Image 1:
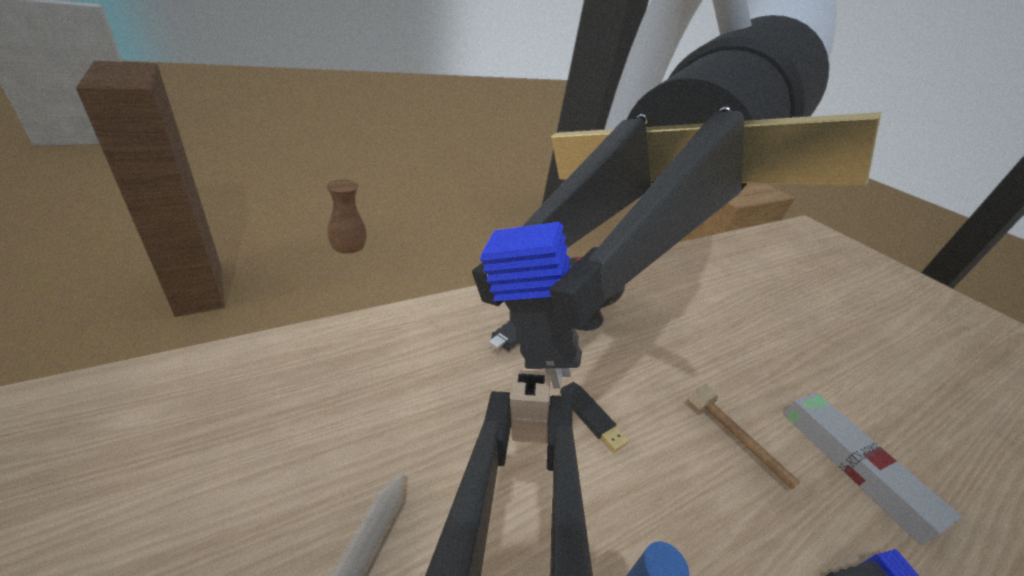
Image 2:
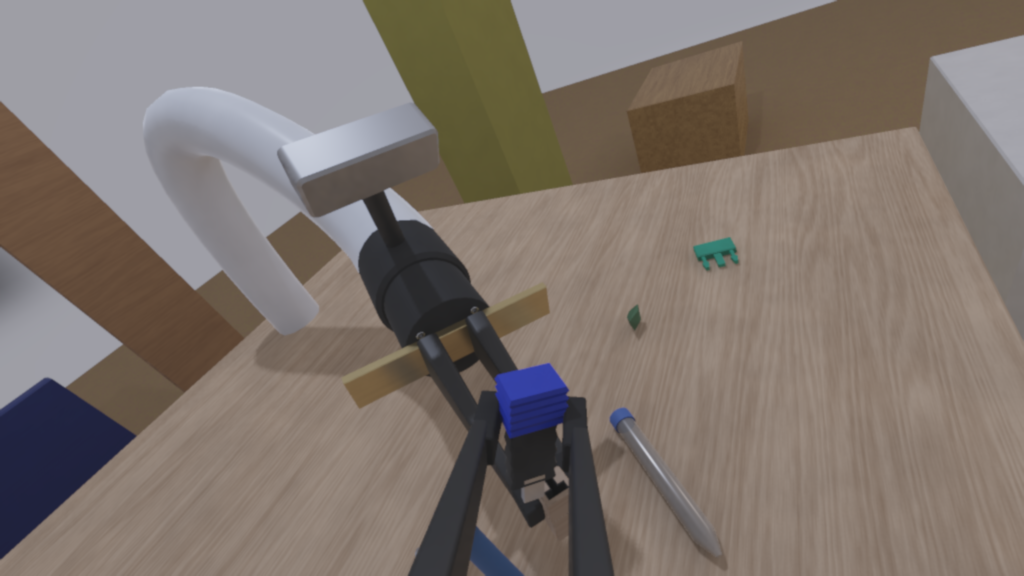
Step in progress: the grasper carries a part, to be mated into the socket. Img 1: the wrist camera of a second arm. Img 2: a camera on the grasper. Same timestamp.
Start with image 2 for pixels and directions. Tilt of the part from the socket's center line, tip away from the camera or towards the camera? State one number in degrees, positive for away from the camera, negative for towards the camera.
0
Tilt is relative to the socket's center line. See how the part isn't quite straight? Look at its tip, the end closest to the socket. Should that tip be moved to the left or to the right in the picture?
Right
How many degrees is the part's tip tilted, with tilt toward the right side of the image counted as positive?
-13°
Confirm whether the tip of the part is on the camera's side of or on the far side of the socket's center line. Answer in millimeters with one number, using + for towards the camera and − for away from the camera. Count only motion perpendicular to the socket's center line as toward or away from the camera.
1.9
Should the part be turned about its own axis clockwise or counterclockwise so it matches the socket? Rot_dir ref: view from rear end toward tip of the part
counterclockwise
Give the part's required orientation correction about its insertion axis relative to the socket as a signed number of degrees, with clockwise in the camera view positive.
-6°
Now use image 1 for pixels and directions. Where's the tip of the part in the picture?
(558, 379)
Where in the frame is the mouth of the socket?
(530, 384)
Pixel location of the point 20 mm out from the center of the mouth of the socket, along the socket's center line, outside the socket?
(530, 341)
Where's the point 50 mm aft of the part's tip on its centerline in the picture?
(523, 248)
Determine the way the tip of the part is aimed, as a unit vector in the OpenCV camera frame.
[0.24, 0.82, 0.52]
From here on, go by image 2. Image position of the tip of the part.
(530, 491)
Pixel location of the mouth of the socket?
(552, 485)
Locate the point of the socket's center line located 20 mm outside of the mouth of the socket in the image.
(542, 451)
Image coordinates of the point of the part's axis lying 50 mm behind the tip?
(531, 388)
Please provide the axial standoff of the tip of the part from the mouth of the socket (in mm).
3.7 mm
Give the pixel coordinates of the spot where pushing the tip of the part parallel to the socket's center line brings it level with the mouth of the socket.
(532, 497)
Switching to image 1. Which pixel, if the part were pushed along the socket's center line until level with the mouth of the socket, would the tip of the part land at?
(558, 387)
